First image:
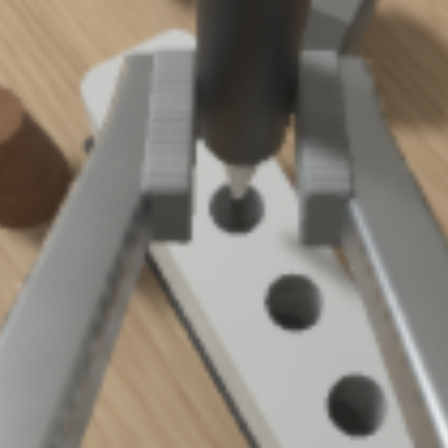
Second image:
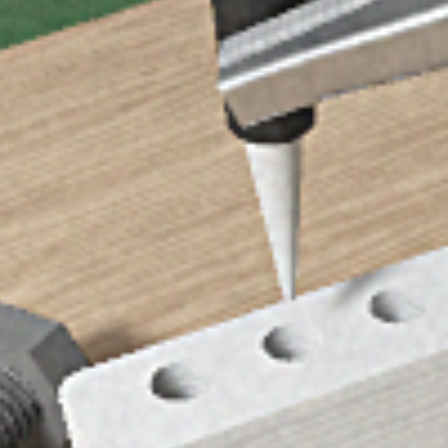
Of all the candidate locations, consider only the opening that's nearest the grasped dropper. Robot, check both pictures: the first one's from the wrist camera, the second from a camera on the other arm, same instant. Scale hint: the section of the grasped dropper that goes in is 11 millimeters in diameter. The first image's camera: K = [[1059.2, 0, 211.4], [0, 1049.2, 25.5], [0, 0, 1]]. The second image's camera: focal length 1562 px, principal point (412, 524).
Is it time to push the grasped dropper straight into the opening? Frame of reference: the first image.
Yes. It's lined up and straight, so slide it straight in.
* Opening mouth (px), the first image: (236, 207)
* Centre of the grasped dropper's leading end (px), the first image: (238, 193)
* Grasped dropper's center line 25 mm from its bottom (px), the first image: (241, 151)
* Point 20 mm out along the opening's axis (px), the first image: (239, 177)
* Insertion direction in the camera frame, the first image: [0.00, 0.46, 0.89]
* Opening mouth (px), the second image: (292, 342)
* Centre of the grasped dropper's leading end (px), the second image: (290, 297)
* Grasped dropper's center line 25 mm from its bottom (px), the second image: (278, 185)
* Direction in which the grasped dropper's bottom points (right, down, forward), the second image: [0.03, 0.70, 0.71]
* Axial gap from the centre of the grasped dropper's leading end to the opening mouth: 10.8 mm
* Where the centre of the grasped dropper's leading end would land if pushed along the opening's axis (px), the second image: (294, 342)
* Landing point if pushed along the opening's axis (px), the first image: (236, 209)
